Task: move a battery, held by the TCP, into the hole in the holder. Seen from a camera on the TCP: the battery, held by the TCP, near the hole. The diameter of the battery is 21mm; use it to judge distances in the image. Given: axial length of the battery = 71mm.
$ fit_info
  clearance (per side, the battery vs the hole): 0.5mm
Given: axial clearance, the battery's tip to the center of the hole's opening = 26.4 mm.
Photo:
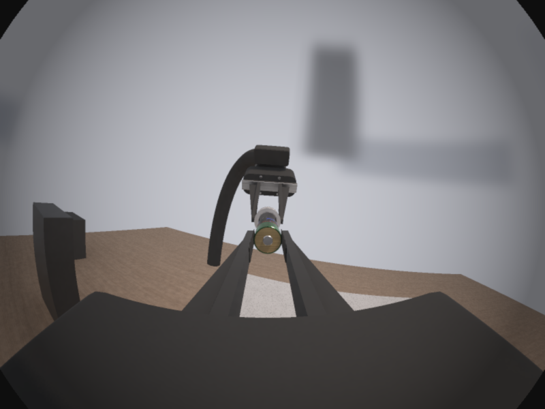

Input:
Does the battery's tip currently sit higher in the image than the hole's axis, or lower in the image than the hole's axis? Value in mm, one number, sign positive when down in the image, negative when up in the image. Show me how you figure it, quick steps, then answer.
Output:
Leading end at (267,226), hole at (267,221)
Gap along the axis ≈ 26.4 mm
Pushed straight in, it lands at (267,223)
Its miss has a component of 1.6 px down in the image
Scale that way ≈ 0.82 px/mm
Offset = 1.6 / 0.82 = 2.0 mm
Final answer: 2.0
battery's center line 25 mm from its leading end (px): (267,230)
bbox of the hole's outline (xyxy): [258, 212, 276, 230]
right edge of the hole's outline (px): (276,221)
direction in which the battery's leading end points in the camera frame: [-0.03, -0.04, 1.00]
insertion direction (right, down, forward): [-0.03, -0.04, 1.00]
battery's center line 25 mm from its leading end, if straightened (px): (267,230)
